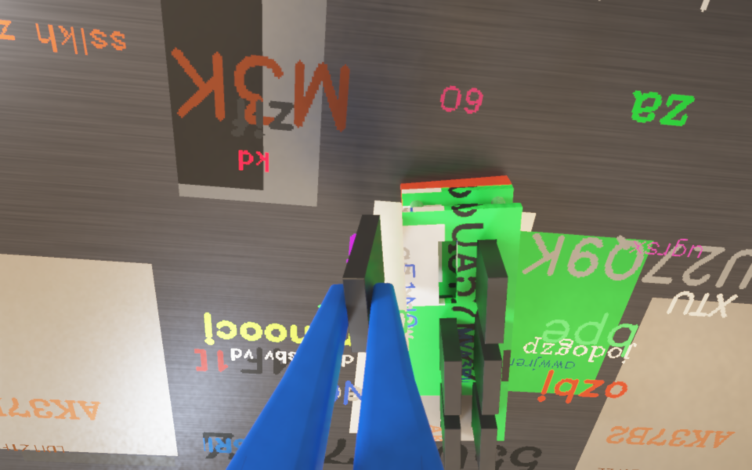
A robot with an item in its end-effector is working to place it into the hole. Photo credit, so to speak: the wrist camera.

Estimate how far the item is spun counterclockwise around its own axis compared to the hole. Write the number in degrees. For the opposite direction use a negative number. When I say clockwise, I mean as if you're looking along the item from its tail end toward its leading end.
0.0

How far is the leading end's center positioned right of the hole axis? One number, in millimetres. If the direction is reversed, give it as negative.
-26.9

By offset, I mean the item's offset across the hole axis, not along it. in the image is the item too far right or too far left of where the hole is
too far left

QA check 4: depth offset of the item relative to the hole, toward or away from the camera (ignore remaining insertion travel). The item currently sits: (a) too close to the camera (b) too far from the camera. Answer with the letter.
a

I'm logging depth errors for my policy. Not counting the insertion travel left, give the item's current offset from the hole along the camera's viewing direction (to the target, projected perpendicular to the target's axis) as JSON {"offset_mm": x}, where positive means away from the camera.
{"offset_mm": -13.3}

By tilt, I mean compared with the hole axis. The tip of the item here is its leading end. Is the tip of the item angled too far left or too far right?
Too far right

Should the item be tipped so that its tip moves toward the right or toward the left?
Its tip should move toward the left.
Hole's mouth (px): (447, 273)
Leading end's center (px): (374, 248)
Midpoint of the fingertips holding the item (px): (362, 293)
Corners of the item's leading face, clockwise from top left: (362, 214), (380, 214), (385, 279), (368, 279)
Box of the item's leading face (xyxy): [362, 214, 385, 279]
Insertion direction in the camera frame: [0.05, -0.49, 0.87]
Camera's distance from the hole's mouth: 19.0 cm
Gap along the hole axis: 2.3 mm
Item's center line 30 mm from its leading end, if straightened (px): (369, 297)
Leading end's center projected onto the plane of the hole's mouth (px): (374, 244)
